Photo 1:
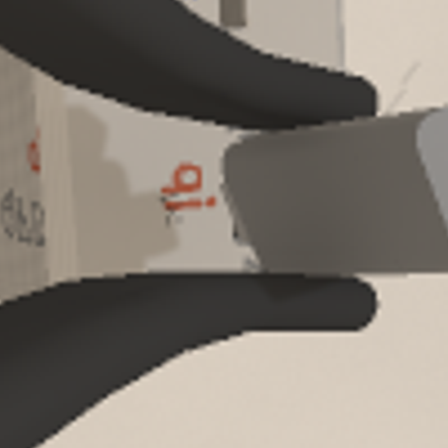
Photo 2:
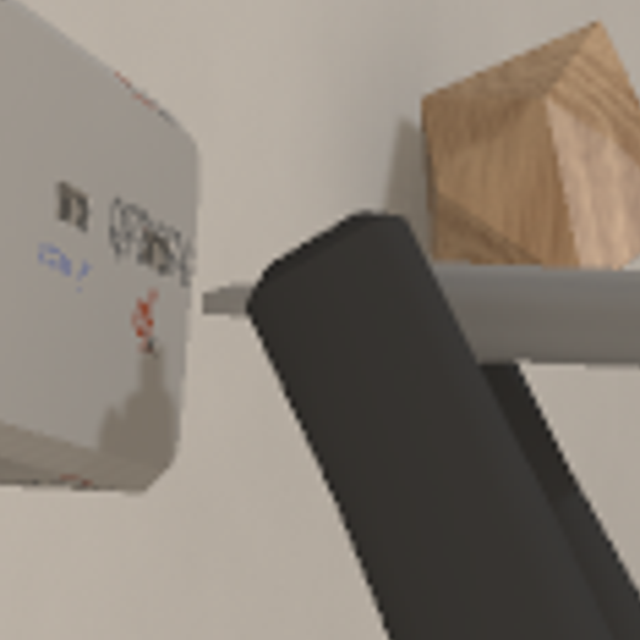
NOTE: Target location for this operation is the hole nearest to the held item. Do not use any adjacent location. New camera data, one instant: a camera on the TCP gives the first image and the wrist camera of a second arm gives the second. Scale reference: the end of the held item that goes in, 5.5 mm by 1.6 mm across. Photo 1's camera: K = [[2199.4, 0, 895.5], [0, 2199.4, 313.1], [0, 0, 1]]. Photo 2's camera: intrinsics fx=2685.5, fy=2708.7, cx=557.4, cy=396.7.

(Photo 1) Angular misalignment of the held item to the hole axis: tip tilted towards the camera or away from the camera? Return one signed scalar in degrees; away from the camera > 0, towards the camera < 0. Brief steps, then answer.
Tip at (237, 210)
30 mm back along its center line: (411, 193)
If it were straight, that would be at (423, 247)
The difference has a component of 20.4 px towards the camera
At about 11.09 px/mm, that's 20.4 / 11.09 = 1.8 mm
Its back end leans asin(1.8 / 30) = 3° that way, so its tip points away from the camera
Answer: 3
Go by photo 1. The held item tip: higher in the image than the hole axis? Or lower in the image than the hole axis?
lower
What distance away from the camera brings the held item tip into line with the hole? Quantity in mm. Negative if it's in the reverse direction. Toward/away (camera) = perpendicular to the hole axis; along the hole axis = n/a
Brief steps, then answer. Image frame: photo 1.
Photo 1: tip at (237, 210), hole at (244, 201)
Photo 2: tip at (217, 299), hole at (157, 253)
Let g be the gap along the axis, d the offset away from photo 1's camera, and s the offset downward in photo 1
s ≈ 0.9 mm
In photo 1 it looks -0.4 mm out along the axis: 0.47 g + 0.88 d = -0.4
In photo 2 it looks 4.6 mm out along the axis: 0.95 g + 0.13 d + 0.28 s = 4.6
Solving: g = 5.0 mm, d = -3.1 mm
Answer: 3.1
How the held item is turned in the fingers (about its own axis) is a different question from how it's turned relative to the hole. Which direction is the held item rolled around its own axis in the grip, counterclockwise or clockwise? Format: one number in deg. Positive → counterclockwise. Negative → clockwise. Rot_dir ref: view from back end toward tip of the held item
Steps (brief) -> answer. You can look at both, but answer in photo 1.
Across its tip, its midline runs from (226, 181) to (249, 239)
Square in the fingers, that would run from (238, 179) to (237, 241)
So it's rolled about 24° counterclockwise
Answer: 24
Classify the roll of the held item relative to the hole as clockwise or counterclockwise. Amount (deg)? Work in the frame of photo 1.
counterclockwise, 16°
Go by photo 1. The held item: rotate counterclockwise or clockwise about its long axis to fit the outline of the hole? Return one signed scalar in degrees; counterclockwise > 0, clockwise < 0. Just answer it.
-16
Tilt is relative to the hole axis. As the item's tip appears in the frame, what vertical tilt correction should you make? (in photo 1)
Tip tilted up
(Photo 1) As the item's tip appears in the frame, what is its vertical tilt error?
Tip tilted down
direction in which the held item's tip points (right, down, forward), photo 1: [-0.67, 0.01, 0.74]
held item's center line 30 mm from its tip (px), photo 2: (600, 316)
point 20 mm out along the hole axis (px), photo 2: (416, 263)
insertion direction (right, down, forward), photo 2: [-0.98, -0.05, 0.17]
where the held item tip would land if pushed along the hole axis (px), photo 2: (153, 296)
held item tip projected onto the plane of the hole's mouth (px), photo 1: (210, 205)
